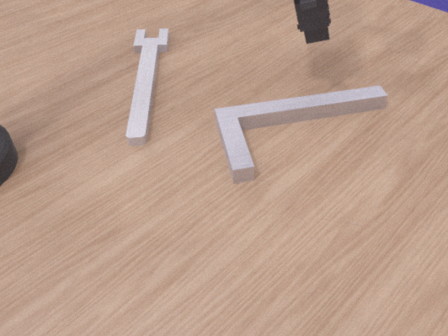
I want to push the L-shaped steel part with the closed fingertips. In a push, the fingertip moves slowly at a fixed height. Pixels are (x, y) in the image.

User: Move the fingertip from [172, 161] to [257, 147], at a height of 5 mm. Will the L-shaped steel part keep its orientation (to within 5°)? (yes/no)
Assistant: no
